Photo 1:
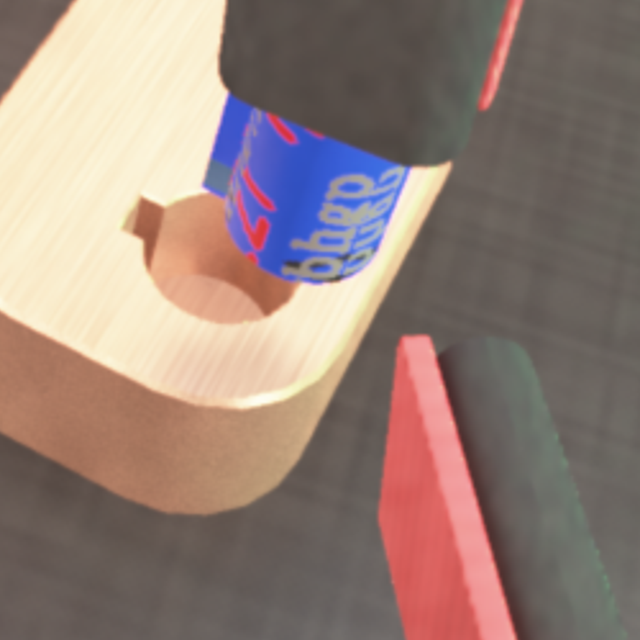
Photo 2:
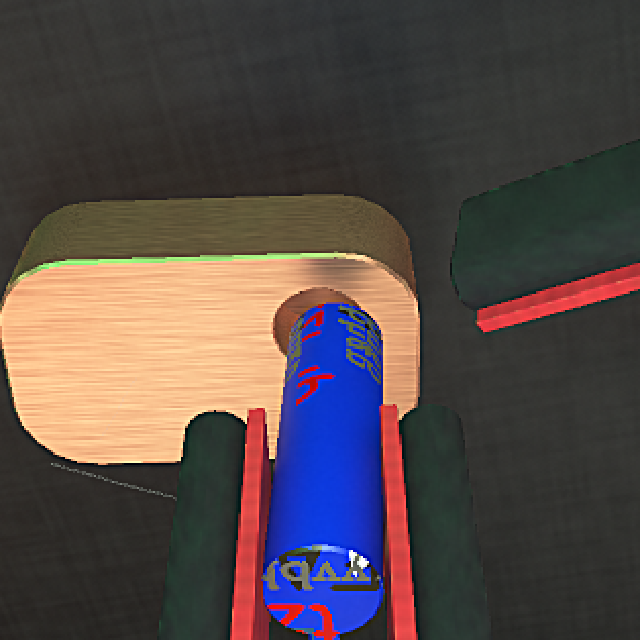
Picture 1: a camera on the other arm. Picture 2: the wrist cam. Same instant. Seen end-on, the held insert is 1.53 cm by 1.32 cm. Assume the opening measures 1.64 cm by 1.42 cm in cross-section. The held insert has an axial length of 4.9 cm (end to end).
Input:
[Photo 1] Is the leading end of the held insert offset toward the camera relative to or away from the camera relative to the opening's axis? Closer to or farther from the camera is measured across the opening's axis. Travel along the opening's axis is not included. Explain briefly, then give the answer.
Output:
Photo 1: leading end at (302, 222), opening at (222, 254)
Photo 2: leading end at (336, 340), opening at (319, 329)
Let g be the gap along the axis, d the offset away from photo 1's camera, and s the offset to the right in photo 1
s ≈ 5.7 mm
In photo 1 it looks 4.4 mm out along the axis: 0.59 g + 0.8 d - 0.02 s = 4.4
In photo 2 it looks 2.4 mm across the axis (right is positive): -0.98 d - 0.22 s = 2.4
Solving: g = 12.7 mm, d = -3.7 mm
Answer: toward

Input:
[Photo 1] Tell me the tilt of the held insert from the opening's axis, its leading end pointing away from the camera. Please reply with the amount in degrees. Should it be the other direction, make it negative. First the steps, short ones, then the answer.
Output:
Leading end at (302, 222)
10 mm back along its center line: (329, 145)
If it were straight, that would be at (327, 148)
The difference has a component of 3.9 px away from the camera
At about 9.71 px/mm, that's 3.9 / 9.71 = 0.4 mm
Its rear end leans asin(0.4 / 10) = 2° that way, so its leading end points toward the camera
Answer: -2

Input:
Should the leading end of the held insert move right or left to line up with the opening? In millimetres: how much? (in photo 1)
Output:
left, 5.7 mm
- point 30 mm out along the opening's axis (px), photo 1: (287, 33)
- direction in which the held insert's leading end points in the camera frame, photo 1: [-0.10, 0.64, 0.76]
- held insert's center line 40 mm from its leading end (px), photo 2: (325, 537)
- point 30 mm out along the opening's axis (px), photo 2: (319, 453)
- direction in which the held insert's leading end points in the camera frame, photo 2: [0.03, -0.51, 0.86]
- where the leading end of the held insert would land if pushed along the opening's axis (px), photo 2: (335, 294)
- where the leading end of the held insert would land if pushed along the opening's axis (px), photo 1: (273, 306)
